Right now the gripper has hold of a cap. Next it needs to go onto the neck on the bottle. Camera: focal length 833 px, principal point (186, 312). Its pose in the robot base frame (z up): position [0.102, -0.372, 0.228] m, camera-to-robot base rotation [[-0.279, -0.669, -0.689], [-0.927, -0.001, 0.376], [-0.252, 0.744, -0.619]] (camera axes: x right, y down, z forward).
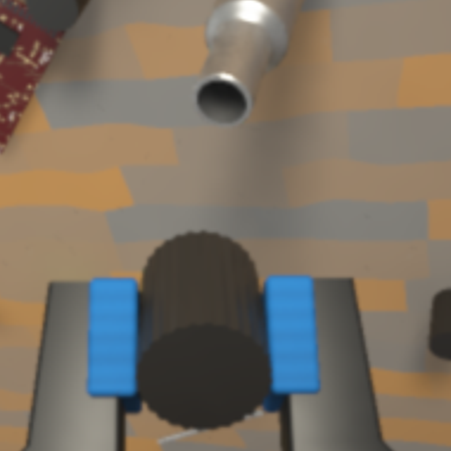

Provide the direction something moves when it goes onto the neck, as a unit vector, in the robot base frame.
[0.00, 0.00, -1.00]

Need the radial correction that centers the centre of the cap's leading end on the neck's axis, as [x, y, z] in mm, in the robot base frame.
[-0.9, 8.0, 0.0]

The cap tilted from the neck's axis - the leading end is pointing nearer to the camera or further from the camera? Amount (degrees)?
further, 19 degrees

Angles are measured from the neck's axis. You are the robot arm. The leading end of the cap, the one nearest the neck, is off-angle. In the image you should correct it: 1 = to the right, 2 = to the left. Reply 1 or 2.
1

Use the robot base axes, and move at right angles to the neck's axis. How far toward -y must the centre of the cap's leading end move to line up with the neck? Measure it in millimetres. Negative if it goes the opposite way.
-8.0

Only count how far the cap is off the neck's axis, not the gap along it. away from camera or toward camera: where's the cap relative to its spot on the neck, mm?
toward camera, 4.9 mm

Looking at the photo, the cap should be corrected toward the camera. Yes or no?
No

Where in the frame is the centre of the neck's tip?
(221, 102)

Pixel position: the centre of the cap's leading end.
(199, 282)

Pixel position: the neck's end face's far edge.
(213, 125)

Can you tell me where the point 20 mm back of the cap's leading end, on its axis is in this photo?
(203, 368)

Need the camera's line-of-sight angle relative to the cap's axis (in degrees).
32 degrees

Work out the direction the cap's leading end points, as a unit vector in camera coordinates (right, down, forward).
[-0.01, -0.56, 0.83]

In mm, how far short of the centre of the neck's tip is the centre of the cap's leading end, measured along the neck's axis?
46.3 mm

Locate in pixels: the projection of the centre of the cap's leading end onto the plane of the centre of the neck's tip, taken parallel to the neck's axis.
(263, 93)
